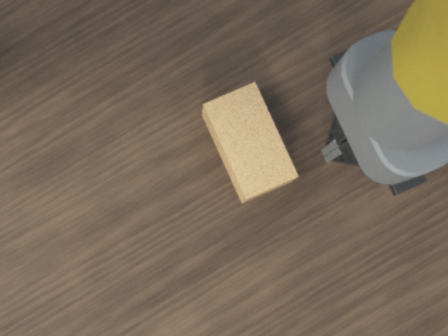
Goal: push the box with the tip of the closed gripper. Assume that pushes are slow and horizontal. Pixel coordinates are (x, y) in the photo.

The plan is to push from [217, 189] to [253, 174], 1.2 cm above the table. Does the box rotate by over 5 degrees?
Yes
